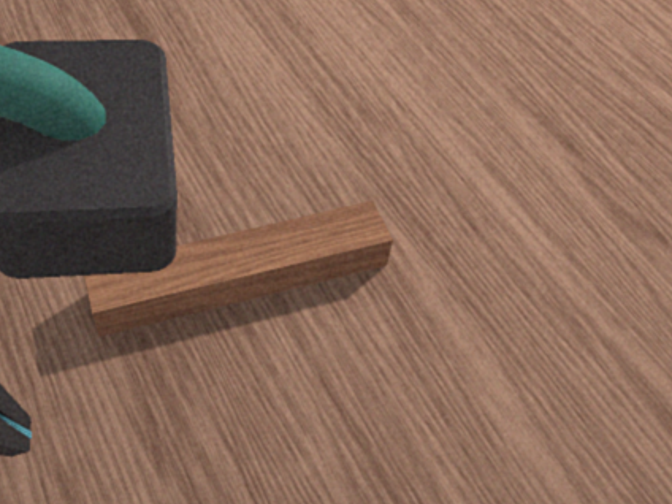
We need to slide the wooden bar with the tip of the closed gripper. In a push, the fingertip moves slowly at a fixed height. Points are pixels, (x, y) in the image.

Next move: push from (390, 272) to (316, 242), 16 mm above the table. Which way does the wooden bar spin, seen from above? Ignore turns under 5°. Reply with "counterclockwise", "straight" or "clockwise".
counterclockwise
